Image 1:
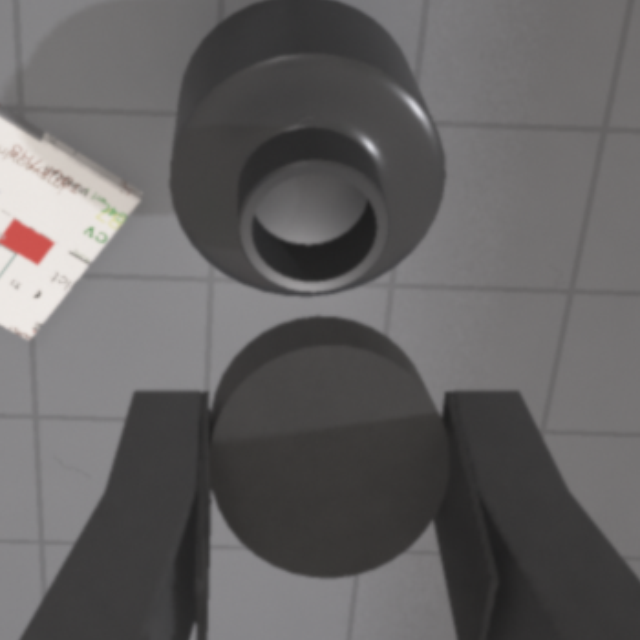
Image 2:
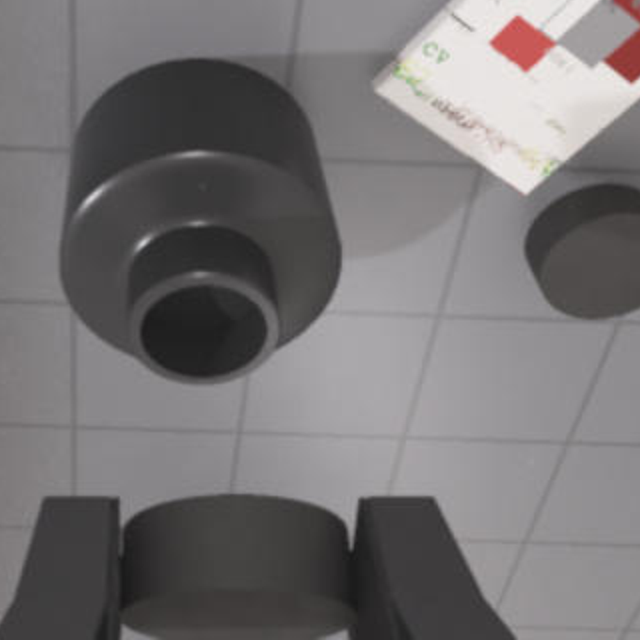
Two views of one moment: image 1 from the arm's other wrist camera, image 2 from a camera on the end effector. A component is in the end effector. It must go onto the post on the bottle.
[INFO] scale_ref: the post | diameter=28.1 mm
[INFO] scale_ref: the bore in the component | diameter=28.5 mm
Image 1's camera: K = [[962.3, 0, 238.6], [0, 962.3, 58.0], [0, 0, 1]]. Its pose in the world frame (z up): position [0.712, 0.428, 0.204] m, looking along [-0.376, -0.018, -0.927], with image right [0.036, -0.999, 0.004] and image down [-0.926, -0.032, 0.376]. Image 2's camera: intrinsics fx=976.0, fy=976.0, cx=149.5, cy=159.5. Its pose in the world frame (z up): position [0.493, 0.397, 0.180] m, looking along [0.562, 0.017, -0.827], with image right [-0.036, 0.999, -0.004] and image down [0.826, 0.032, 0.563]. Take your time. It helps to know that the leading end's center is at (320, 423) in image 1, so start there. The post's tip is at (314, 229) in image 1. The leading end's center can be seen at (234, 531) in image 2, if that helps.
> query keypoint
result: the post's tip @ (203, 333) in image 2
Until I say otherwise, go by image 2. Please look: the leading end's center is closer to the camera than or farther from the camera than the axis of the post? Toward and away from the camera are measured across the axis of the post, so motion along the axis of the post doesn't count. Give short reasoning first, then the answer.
Image 2: leading end at (234, 531), post at (203, 333)
Image 1: leading end at (320, 423), post at (314, 229)
Let g be the gap along the axis, d the offset away from image 2's camera, and s the offset to the right in image 2
s ≈ 2.7 mm
In image 2 it looks 27.6 mm out along the axis: 0.7 g + 0.71 d - 0.01 s = 27.6
In image 1 it looks 26.9 mm out along the axis: 0.54 g - 0.84 d - 0.06 s = 26.9
Solving: g = 43.7 mm, d = -4.1 mm
Answer: closer
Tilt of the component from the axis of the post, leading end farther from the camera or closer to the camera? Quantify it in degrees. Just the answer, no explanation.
closer, 18 degrees
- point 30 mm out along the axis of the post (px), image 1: (329, 335)
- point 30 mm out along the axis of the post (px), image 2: (211, 471)
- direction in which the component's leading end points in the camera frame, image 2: [0.02, -0.79, 0.61]
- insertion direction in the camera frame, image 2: [0.00, -0.56, 0.83]
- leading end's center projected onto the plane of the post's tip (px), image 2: (217, 315)
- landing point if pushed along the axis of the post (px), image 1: (300, 250)
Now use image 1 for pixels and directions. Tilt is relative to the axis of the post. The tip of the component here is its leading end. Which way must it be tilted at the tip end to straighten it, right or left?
right
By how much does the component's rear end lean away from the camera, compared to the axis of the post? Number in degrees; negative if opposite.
-18
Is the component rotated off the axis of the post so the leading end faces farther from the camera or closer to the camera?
farther
